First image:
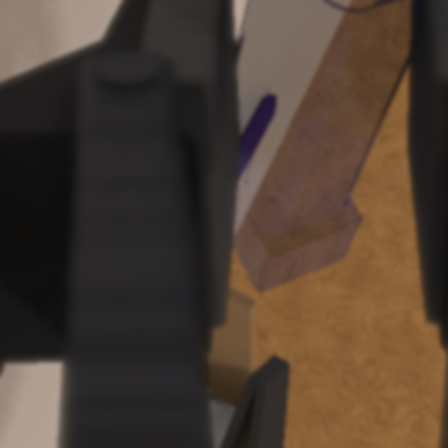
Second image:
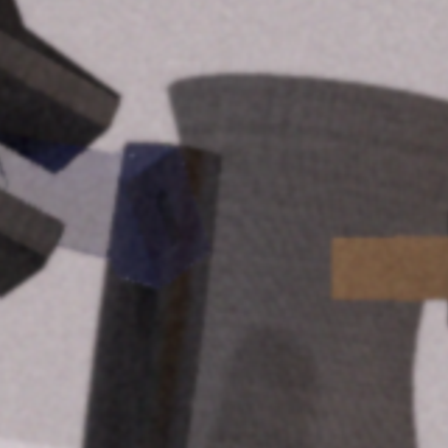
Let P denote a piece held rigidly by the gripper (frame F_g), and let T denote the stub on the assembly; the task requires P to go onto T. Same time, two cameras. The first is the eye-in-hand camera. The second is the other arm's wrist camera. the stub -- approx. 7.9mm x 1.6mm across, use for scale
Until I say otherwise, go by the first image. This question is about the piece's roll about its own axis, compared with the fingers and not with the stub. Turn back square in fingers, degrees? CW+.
+27°
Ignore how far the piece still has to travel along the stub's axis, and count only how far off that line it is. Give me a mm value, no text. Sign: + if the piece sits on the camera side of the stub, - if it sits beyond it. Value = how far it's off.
5.7
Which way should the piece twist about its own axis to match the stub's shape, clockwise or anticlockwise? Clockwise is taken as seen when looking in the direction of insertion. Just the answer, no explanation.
Anticlockwise
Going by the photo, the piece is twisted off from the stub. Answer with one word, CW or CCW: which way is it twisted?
CW
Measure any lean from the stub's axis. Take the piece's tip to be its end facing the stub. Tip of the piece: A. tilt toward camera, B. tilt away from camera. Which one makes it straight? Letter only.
A
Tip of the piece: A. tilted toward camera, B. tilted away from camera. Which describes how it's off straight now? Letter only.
B
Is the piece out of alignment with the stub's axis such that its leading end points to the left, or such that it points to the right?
Left
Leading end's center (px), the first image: [267, 210]
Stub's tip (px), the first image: [228, 292]
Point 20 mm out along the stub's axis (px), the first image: [225, 214]
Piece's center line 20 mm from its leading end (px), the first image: [297, 121]
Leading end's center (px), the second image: [168, 218]
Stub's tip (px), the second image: [336, 268]
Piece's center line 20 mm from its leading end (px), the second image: [82, 199]
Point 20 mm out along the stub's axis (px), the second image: [227, 268]
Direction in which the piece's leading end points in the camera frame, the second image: [0.71, 0.17, -0.68]
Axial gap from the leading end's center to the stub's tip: 29.9 mm
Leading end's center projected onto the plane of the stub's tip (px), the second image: [325, 213]
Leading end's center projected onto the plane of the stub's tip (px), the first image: [266, 329]
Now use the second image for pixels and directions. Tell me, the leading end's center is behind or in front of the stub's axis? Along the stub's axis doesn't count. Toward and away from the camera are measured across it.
In front
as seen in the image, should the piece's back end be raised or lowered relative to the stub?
it should be lowered.
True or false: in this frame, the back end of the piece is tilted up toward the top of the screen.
True
